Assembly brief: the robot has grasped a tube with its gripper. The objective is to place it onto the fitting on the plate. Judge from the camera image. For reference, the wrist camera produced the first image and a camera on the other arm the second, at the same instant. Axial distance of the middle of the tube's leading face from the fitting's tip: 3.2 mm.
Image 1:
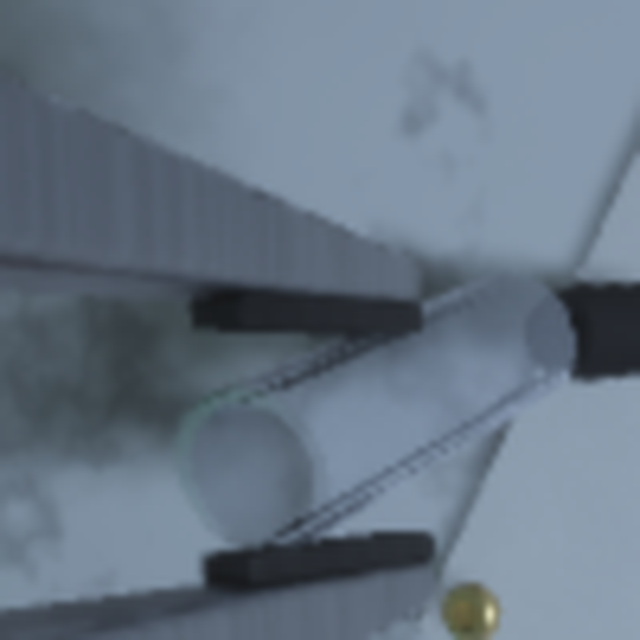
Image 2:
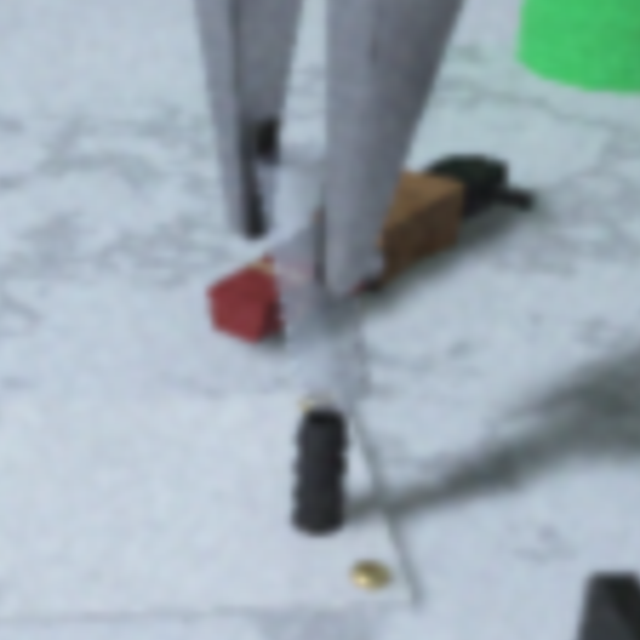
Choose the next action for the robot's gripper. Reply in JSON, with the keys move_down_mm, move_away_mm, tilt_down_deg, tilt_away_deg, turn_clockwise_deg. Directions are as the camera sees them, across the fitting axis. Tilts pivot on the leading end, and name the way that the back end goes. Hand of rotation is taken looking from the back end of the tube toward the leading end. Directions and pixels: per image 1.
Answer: {"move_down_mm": 0.0, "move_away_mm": -2.3, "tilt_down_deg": -11, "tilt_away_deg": 6, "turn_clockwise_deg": 0}
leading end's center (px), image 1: (515, 337)
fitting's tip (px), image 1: (558, 334)
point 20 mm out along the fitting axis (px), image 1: (418, 343)
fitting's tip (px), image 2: (324, 416)
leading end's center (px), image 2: (336, 394)
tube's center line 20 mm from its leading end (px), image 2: (315, 276)
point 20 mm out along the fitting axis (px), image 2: (331, 302)
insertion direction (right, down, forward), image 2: [0.04, 0.83, 0.56]
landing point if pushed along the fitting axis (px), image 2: (335, 412)
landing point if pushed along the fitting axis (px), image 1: (535, 336)
